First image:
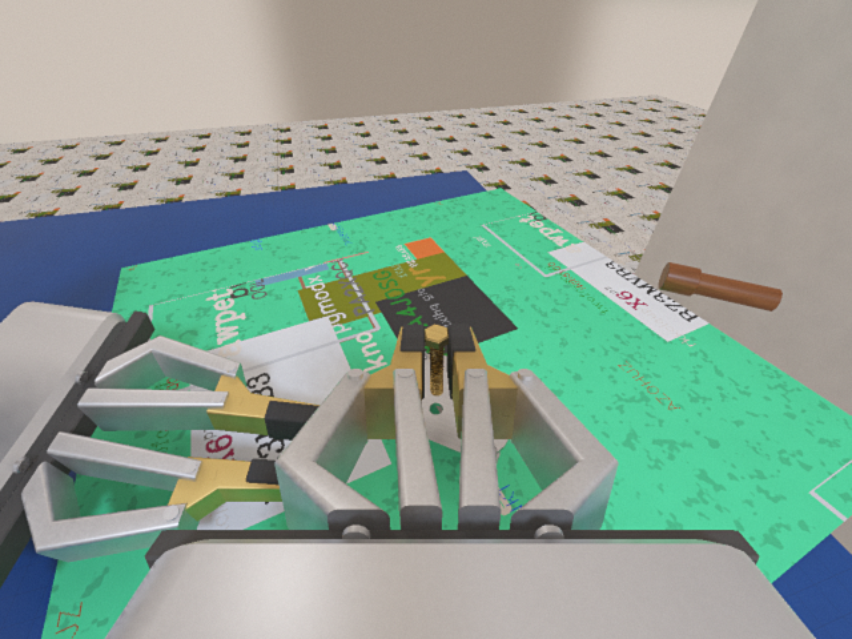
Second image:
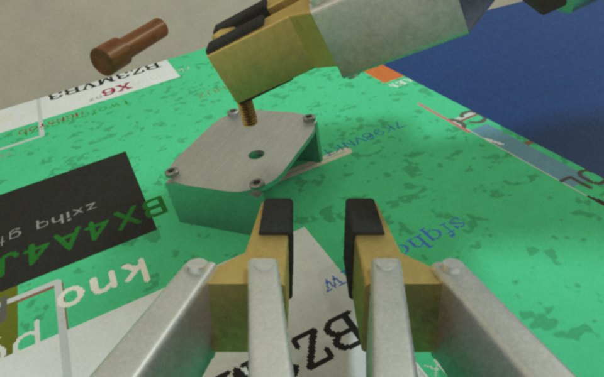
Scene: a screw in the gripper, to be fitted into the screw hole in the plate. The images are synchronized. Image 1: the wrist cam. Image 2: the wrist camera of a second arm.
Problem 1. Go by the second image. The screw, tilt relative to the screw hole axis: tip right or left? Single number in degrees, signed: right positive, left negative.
+1
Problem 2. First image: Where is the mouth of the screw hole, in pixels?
(436, 408)
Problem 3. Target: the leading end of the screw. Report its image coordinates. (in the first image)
(436, 391)
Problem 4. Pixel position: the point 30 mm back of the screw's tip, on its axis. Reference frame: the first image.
(436, 343)
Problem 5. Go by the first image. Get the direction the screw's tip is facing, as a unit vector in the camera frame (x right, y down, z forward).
[0.03, 0.76, 0.65]
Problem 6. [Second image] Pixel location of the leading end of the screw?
(250, 123)
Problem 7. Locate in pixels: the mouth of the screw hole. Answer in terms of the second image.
(256, 154)
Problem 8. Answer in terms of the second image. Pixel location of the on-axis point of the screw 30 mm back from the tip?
(231, 49)
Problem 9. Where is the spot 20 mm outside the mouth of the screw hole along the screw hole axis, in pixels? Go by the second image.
(245, 110)
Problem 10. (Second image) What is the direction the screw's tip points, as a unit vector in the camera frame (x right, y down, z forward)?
[0.16, 0.78, 0.60]
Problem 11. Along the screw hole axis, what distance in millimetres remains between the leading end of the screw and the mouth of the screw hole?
14.2 mm
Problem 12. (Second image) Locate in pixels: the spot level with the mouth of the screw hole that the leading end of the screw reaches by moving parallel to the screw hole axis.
(257, 154)
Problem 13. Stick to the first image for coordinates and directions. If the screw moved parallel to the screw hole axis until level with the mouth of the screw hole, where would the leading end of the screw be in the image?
(436, 409)
